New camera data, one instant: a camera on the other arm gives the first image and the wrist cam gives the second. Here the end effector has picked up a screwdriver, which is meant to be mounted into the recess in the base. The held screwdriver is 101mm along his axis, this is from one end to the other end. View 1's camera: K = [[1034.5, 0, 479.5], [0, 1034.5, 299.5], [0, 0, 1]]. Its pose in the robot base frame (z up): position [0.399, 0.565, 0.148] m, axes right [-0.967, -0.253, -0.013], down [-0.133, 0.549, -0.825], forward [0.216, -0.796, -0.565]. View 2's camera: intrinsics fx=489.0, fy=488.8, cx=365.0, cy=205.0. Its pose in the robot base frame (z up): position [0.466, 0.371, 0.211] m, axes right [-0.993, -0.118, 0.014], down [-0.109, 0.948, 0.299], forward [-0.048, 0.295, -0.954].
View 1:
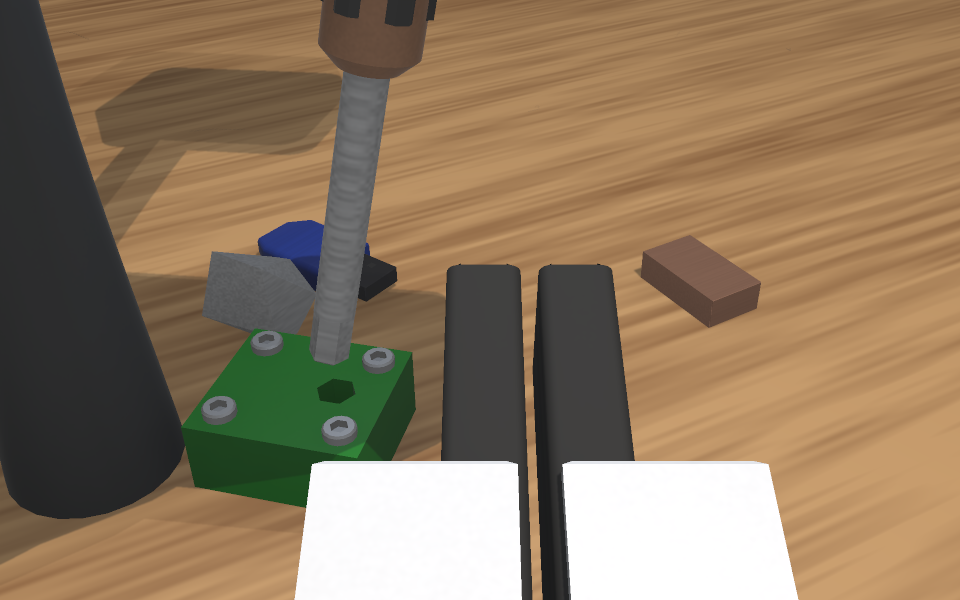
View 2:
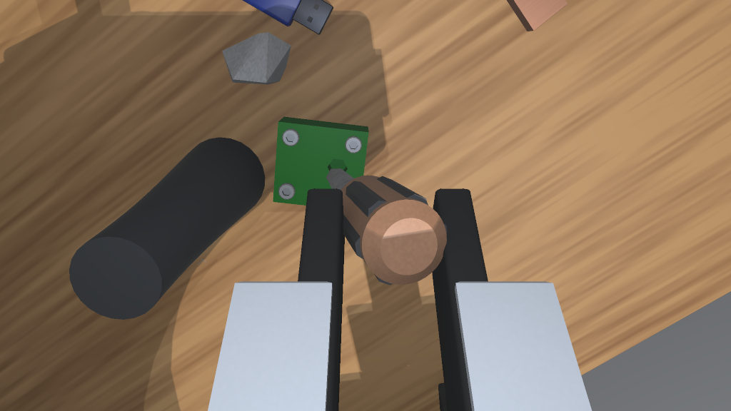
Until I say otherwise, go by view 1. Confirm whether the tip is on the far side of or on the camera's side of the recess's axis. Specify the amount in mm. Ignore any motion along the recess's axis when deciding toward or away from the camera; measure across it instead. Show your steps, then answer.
View 1: tip at (328, 355), recess at (336, 391)
View 2: tip at (335, 177), recess at (337, 168)
Let g be the gap along the axis, d the offset away from view 1's camera, and s the offset to the right in view 1
s ≈ -0.7 mm
In view 1 it looks 7.0 mm out along the axis: 0.78 g + 0.63 d = 7.0
In view 2 it looks 3.6 mm out along the axis: 0.23 g - 0.85 d - 0.48 s = 3.6
Solving: g = 9.9 mm, d = -1.2 mm
Final answer: 1.2 mm to the camera's side
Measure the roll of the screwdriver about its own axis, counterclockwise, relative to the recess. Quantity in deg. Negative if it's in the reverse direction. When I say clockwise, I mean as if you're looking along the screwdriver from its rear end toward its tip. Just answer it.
7
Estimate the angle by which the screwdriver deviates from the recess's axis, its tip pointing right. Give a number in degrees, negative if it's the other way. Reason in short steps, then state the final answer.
Tip at (328, 355)
50 mm back along its center line: (361, 113)
If it were straight, that would be at (299, 117)
The difference has a component of 62.3 px right
At about 5.97 px/mm, that's 62.3 / 5.97 = 10.4 mm
Its rear end leans asin(10.4 / 50) = 12° that way, so its tip points left
Final answer: -12
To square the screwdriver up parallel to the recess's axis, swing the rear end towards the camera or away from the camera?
towards
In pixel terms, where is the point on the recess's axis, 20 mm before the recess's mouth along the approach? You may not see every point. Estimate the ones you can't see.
(326, 309)
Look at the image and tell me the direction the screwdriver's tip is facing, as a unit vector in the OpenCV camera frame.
[-0.18, 0.85, 0.49]
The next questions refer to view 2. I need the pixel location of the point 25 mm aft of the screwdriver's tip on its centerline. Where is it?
(346, 186)
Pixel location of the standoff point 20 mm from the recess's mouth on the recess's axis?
(335, 180)
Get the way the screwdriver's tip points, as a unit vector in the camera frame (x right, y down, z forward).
[-0.20, -0.19, 0.96]
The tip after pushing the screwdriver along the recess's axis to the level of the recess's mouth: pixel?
(336, 171)
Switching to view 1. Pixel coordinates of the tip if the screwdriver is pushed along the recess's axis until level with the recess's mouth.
(333, 395)
